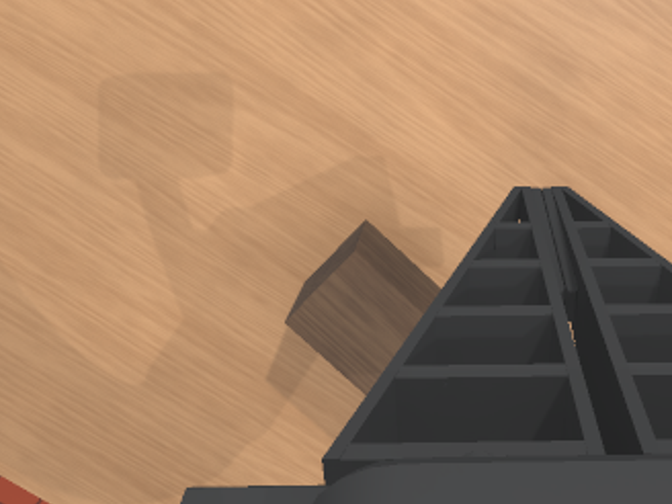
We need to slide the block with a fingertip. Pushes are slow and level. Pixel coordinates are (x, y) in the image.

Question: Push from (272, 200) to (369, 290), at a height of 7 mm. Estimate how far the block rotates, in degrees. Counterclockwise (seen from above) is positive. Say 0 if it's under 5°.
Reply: 0
